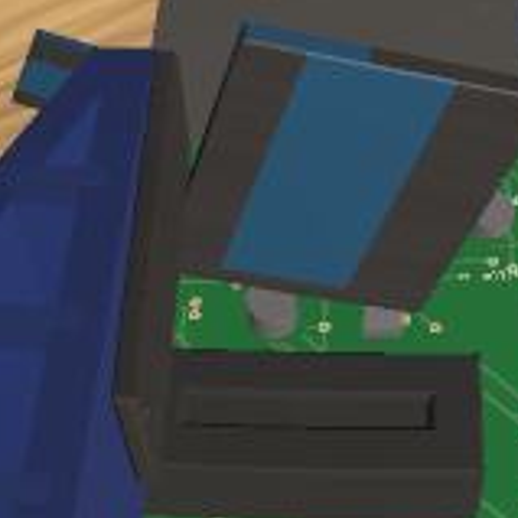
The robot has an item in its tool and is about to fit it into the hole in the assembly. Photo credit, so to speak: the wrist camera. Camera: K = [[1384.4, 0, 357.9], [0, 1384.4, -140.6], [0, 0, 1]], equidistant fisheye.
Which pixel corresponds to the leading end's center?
(291, 285)
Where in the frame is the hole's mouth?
(306, 409)
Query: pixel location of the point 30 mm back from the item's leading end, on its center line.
(393, 78)
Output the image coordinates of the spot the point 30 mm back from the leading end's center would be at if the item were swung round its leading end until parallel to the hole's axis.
(276, 68)
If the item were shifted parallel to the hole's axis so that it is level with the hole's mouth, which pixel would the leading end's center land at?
(300, 400)
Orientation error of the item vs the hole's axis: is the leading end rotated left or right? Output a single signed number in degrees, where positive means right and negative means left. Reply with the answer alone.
-17
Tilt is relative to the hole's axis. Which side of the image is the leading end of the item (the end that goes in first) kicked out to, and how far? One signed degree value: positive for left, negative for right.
17°
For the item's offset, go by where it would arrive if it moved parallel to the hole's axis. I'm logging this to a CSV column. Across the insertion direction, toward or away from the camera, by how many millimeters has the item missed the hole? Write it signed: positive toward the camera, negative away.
-1.0
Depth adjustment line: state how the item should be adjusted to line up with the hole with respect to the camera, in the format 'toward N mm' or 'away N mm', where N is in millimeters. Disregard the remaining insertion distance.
toward 1.0 mm
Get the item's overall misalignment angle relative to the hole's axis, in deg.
17 degrees
